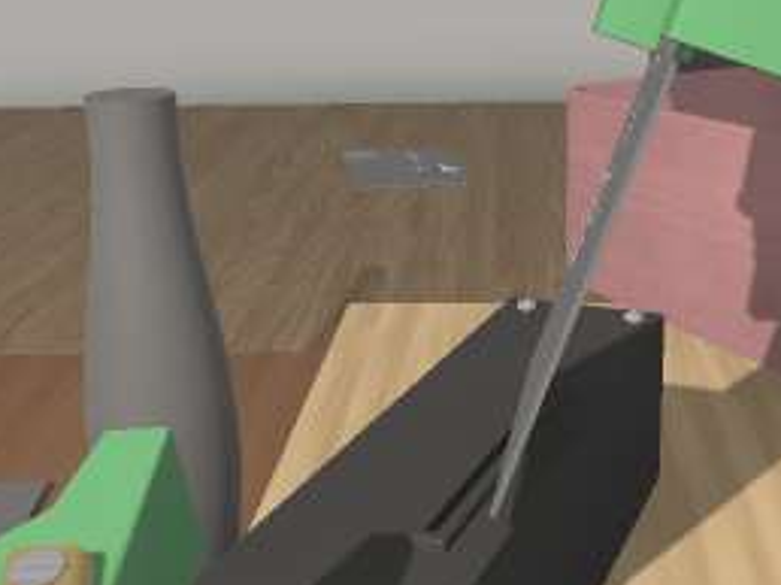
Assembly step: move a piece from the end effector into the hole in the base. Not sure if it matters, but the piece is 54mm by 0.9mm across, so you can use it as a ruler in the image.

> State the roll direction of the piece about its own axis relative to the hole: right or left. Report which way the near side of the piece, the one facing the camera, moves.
Right

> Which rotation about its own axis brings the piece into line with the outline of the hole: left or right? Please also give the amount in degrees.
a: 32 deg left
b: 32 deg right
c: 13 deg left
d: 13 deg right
c

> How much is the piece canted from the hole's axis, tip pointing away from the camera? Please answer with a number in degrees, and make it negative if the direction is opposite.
4

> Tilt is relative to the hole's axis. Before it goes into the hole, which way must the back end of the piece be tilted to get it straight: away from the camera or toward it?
The back end must be tilted 4° away from the camera.

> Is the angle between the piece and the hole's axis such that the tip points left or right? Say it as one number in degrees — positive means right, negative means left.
-20

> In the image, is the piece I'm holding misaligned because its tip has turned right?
No
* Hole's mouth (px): (498, 449)
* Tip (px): (514, 431)
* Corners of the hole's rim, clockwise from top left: (545, 386), (555, 387), (437, 530), (424, 528)
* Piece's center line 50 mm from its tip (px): (631, 139)
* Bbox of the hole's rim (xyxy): [424, 386, 555, 530]
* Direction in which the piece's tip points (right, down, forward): [-0.32, 0.88, 0.35]
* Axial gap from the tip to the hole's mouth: 2.9 mm
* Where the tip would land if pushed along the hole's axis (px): (514, 448)
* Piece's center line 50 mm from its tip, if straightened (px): (513, 116)
